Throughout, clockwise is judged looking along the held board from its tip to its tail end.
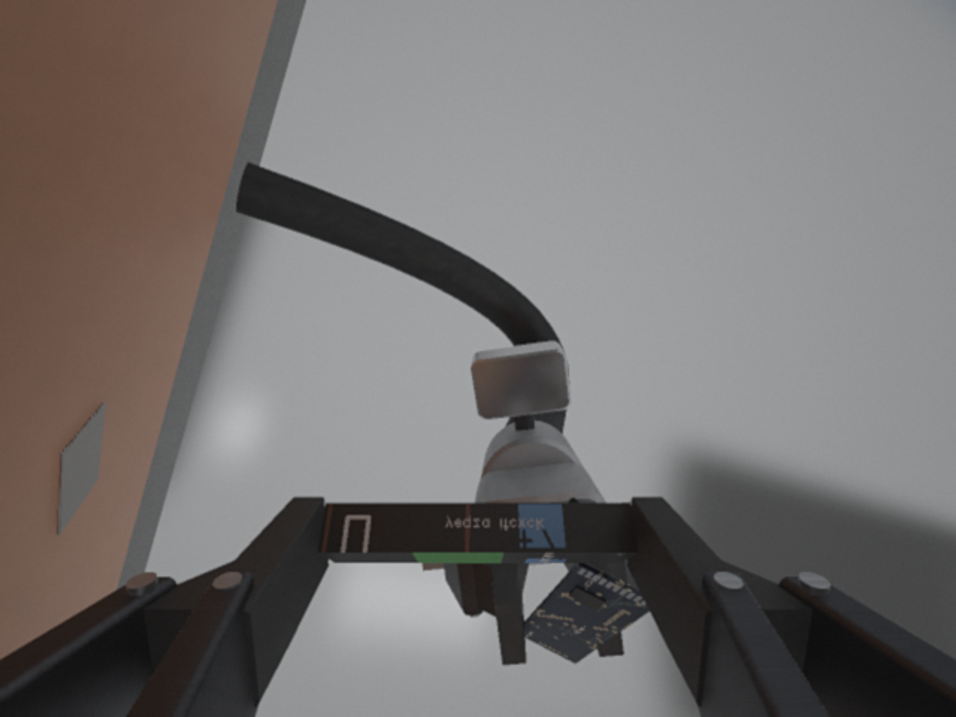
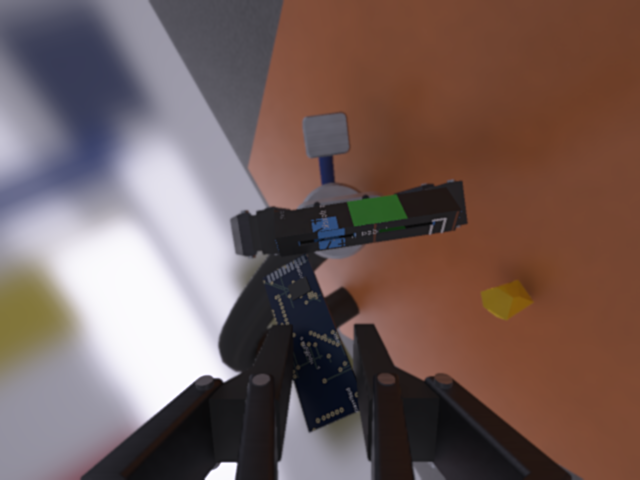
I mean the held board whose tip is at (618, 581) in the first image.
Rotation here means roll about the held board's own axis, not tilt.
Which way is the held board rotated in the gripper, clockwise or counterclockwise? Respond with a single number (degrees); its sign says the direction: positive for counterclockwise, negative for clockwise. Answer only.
-24.7
